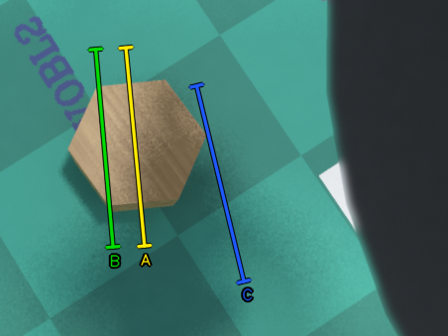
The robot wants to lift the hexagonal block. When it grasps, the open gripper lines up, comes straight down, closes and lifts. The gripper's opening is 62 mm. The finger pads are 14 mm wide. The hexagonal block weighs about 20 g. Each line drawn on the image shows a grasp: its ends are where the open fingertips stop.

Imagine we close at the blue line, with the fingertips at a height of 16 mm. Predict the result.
A finger catches its edge, and pushes it aside.
